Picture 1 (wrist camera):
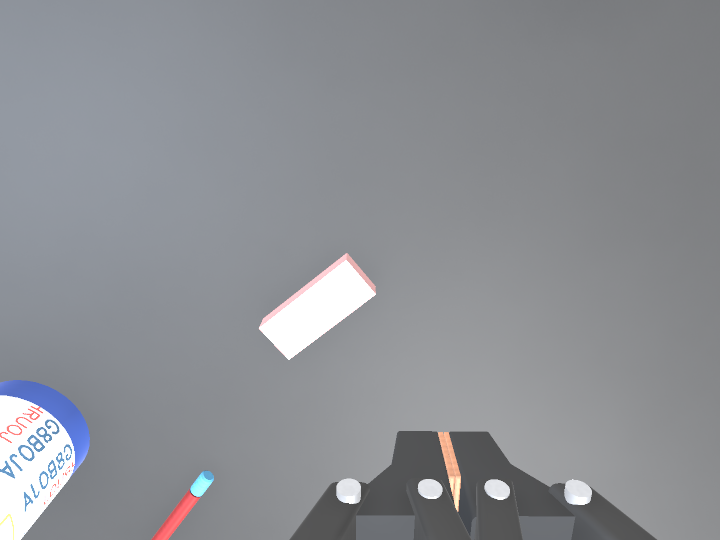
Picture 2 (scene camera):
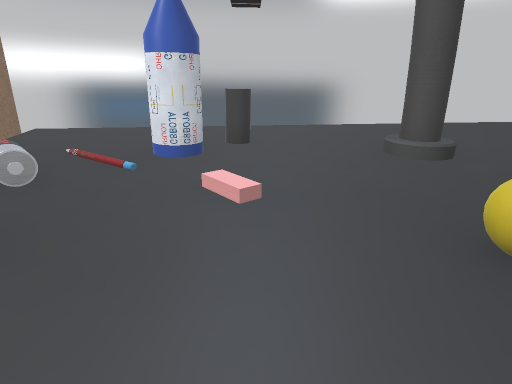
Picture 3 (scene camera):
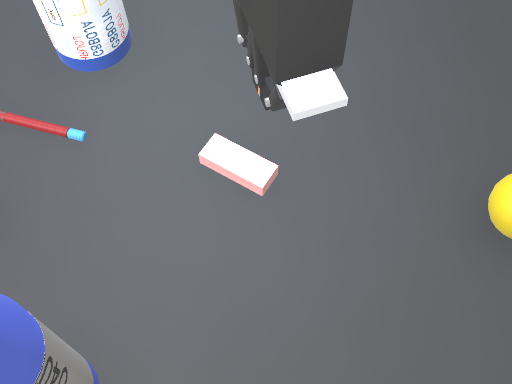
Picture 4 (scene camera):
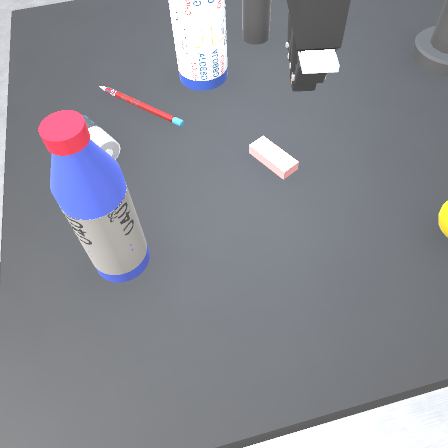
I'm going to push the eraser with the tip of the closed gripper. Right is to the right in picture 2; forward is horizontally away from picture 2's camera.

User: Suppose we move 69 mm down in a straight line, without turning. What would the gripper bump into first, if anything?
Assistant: Nothing
